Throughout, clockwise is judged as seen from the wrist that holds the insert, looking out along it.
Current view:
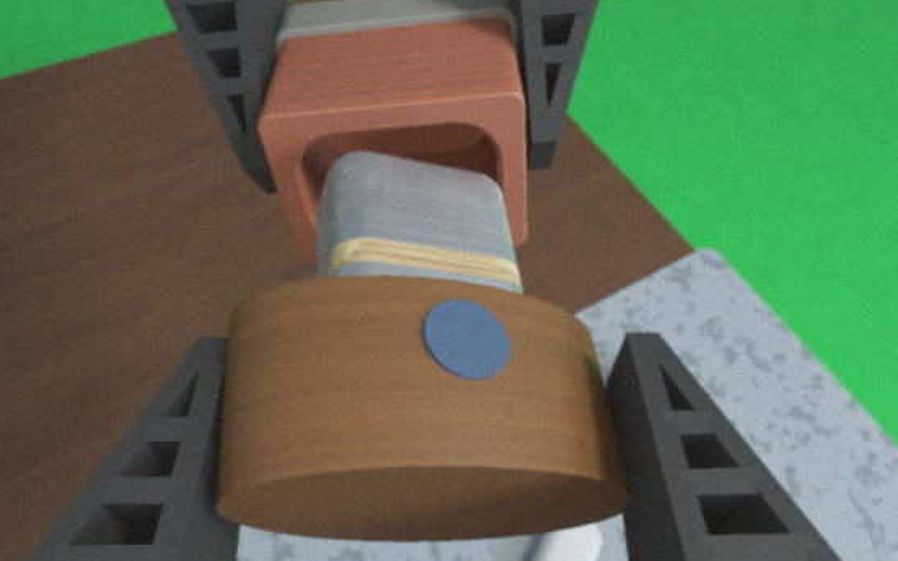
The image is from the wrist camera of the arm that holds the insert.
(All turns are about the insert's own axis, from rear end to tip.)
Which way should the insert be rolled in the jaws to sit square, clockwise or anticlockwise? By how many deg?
Anticlockwise, 20 degrees
